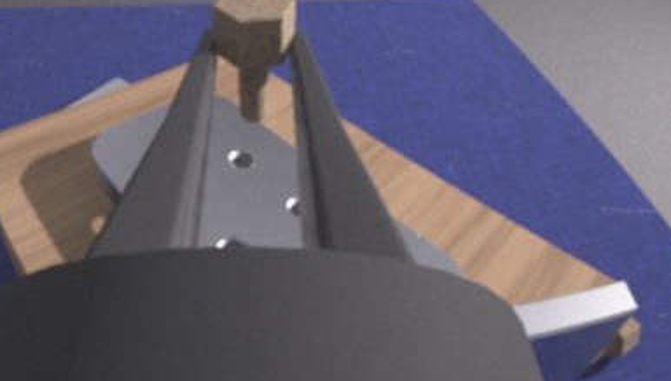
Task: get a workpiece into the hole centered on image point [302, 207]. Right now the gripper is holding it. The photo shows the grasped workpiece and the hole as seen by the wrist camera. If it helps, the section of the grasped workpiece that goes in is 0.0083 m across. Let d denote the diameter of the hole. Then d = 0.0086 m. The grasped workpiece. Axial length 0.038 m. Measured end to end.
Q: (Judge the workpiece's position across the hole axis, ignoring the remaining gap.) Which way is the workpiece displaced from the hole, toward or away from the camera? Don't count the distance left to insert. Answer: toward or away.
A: toward

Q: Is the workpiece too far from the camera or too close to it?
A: Too close to the camera, by 2 mm.

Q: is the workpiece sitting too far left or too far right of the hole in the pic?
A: too far left
